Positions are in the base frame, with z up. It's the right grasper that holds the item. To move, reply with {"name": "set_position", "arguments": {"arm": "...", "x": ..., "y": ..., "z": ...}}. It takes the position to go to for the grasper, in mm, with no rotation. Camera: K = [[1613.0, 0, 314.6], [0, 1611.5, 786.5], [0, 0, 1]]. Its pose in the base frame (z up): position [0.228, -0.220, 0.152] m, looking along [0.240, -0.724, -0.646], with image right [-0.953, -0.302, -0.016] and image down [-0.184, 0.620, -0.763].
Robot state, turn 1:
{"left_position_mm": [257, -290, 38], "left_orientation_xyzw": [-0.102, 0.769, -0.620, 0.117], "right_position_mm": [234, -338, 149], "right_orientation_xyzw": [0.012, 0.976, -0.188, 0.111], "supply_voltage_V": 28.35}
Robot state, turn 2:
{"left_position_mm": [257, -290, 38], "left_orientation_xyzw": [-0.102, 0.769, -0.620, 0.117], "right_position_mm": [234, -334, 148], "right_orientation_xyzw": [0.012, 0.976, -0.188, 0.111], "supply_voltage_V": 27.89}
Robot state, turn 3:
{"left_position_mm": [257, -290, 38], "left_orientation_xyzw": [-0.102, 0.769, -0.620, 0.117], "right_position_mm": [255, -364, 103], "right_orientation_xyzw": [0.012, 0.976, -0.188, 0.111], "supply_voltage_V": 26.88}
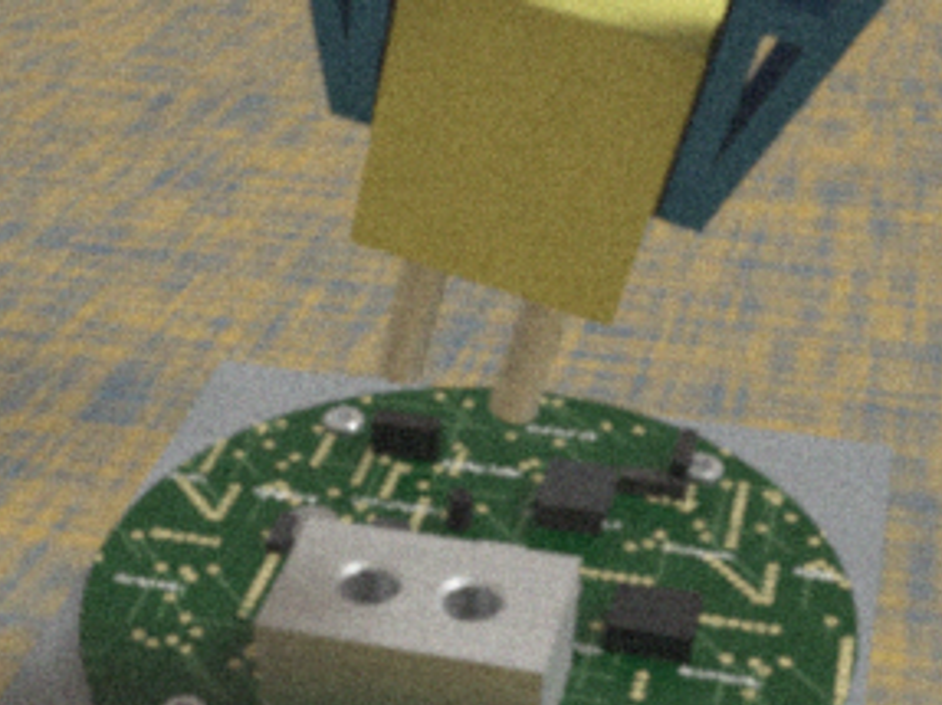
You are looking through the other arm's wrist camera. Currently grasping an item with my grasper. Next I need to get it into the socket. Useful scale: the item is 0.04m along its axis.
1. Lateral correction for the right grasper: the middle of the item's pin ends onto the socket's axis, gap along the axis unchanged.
{"name": "set_position", "arguments": {"arm": "right", "x": 259, "y": -366, "z": 103}}
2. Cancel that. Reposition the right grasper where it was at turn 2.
{"name": "set_position", "arguments": {"arm": "right", "x": 234, "y": -334, "z": 148}}
